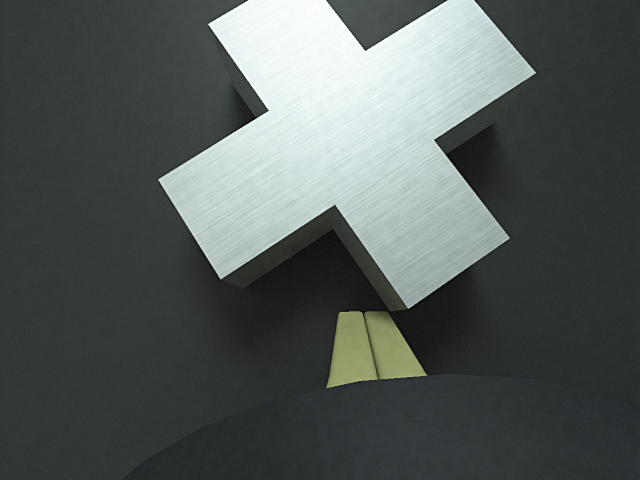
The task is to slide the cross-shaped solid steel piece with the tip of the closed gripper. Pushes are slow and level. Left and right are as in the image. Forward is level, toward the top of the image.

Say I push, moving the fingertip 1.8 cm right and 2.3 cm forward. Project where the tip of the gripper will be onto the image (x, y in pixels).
[427, 236]

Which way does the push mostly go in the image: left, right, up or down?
up

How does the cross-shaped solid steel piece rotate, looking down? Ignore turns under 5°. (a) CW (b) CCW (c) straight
b

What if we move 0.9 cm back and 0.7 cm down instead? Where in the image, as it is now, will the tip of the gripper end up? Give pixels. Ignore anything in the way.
[361, 354]

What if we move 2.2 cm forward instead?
[361, 242]
